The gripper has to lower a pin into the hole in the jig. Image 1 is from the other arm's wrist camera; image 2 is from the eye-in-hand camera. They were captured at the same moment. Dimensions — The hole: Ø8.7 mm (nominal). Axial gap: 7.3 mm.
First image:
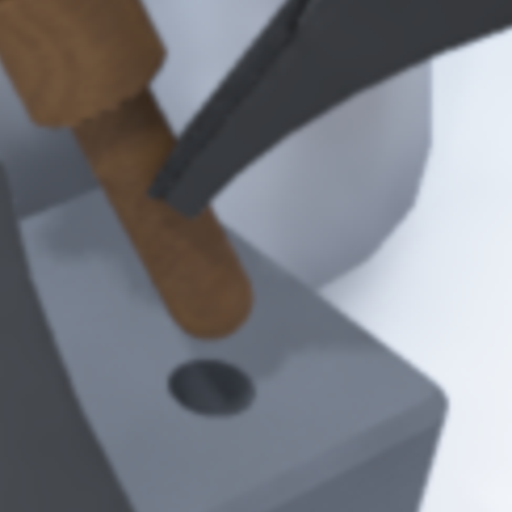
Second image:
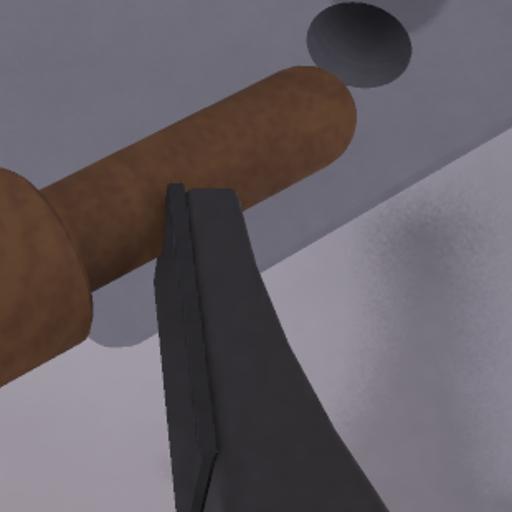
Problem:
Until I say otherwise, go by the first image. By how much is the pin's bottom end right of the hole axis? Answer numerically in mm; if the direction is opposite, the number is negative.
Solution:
0.5

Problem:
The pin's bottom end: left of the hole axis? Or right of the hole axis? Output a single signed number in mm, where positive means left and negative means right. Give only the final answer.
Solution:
-0.5

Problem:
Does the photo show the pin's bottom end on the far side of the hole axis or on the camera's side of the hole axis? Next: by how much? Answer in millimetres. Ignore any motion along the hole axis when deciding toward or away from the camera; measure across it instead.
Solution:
0.3 mm to the far side

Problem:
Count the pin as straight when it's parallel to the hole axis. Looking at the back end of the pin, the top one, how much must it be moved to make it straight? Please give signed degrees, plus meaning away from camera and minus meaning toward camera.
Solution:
-5°

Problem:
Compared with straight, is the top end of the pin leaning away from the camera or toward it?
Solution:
Away
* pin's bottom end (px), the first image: [226, 330]
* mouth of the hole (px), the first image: [211, 387]
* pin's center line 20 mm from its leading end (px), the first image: [139, 164]
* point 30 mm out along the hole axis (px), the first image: [255, 140]
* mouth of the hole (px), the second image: [358, 46]
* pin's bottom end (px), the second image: [340, 99]
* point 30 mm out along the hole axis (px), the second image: [246, 305]
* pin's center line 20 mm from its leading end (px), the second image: [138, 203]
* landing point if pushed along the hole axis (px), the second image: [364, 43]
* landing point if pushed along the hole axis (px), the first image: [216, 386]

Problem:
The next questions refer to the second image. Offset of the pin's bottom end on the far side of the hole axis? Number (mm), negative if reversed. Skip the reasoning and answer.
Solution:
-0.4

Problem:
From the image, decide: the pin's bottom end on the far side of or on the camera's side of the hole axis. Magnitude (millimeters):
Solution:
0.4 mm to the camera's side
